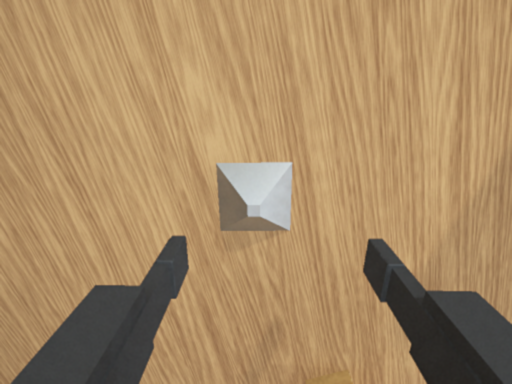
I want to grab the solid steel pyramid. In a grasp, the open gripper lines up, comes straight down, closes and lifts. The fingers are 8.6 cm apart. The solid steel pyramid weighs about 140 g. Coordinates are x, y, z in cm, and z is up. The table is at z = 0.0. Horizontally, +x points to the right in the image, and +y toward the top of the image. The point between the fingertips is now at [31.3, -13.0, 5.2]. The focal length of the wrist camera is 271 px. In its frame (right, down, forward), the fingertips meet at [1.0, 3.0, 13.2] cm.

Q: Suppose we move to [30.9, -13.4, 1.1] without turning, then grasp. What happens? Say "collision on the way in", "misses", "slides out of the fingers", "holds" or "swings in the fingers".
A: slides out of the fingers
